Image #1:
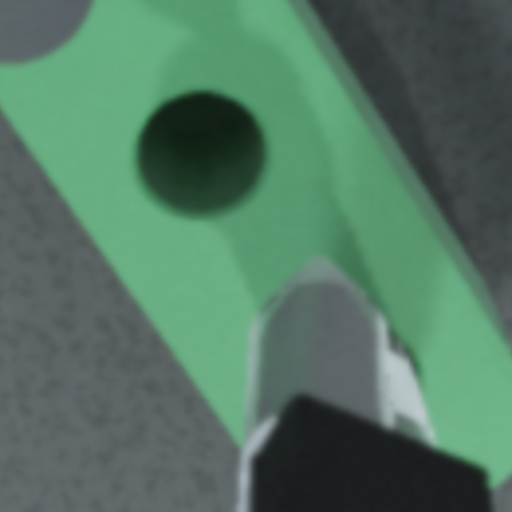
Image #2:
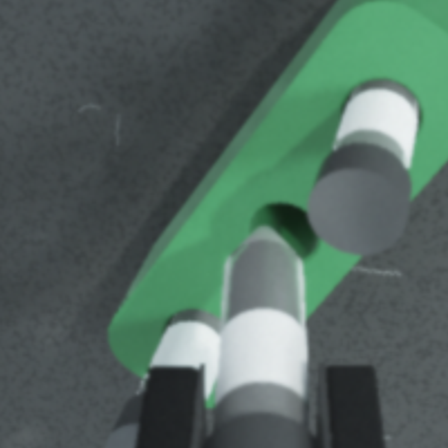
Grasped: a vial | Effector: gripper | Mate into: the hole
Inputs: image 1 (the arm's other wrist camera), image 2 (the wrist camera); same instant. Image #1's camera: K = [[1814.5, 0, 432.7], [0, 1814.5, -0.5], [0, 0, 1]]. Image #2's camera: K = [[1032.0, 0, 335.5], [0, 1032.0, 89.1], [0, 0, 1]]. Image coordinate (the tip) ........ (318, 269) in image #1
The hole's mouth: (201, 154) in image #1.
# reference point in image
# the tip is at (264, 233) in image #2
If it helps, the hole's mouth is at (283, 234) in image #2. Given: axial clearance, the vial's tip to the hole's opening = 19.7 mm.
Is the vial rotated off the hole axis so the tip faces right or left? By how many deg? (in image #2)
11° left
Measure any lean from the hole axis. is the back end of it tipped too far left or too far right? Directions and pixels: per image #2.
right
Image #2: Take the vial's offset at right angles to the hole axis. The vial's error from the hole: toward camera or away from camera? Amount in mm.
Toward camera, 12.5 mm.
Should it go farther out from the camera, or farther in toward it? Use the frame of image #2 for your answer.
Farther out from the camera, 12.5 mm.
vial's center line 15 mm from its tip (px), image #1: (318, 356)
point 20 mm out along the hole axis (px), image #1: (207, 220)
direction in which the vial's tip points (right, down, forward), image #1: [-0.05, -0.43, 0.90]
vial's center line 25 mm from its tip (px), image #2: (263, 319)
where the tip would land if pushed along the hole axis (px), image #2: (285, 180)
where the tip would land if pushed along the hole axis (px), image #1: (302, 200)
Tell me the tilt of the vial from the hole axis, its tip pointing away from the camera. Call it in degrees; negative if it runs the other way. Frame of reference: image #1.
-10
